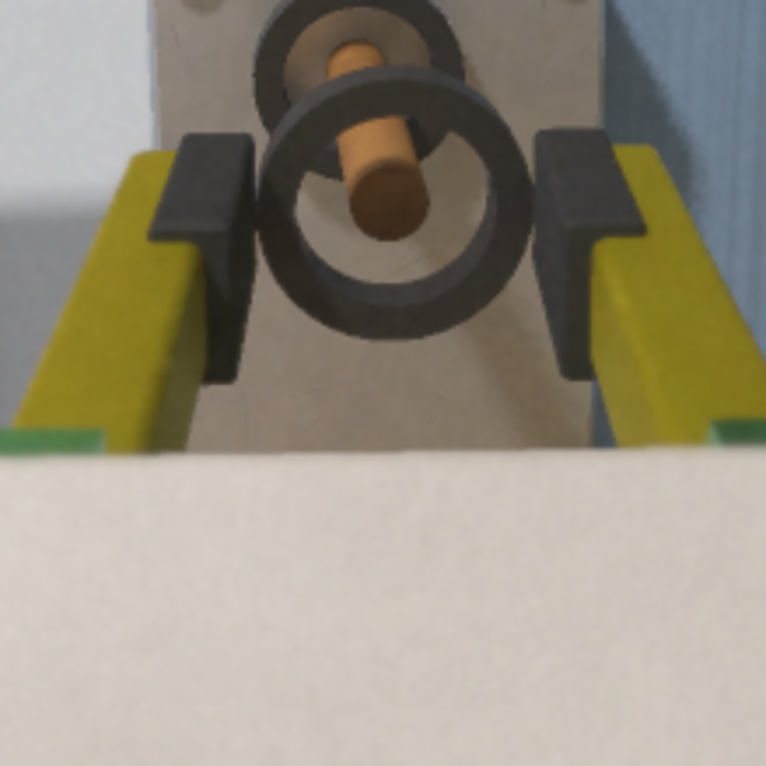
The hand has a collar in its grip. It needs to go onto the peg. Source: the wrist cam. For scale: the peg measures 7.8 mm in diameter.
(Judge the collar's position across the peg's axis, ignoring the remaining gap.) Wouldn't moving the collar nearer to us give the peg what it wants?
No
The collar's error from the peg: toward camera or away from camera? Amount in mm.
Toward camera, 2 mm.
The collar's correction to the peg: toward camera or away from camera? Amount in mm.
Away from camera, 2 mm.
